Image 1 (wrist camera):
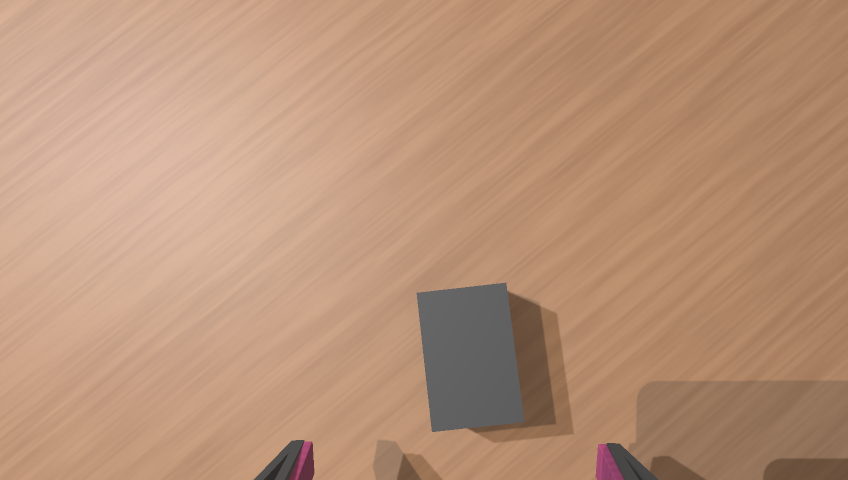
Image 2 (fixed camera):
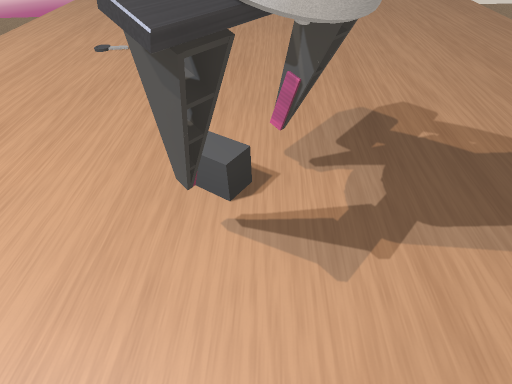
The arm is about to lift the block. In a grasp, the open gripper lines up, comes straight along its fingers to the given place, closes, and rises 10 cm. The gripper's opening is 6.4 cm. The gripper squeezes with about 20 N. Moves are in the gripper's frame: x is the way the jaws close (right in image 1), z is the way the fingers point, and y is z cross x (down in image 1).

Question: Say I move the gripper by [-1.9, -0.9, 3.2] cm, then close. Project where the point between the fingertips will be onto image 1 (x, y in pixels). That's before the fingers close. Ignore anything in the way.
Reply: [383, 359]

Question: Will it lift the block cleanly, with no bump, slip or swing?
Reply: No

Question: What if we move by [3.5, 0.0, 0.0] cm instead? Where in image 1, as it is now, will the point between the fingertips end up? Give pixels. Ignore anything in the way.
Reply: [609, 459]

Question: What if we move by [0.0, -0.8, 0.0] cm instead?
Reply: [454, 426]
